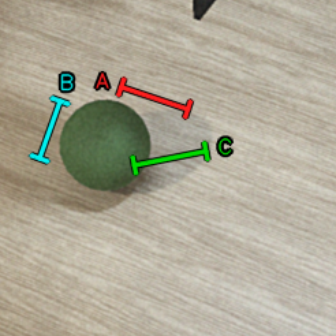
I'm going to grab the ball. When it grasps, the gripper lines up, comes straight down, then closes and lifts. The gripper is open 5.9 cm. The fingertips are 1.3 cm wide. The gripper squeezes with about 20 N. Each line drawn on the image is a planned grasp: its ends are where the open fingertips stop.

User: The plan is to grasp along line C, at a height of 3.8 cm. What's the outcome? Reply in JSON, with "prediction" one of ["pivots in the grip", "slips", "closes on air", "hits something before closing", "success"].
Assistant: {"prediction": "hits something before closing"}
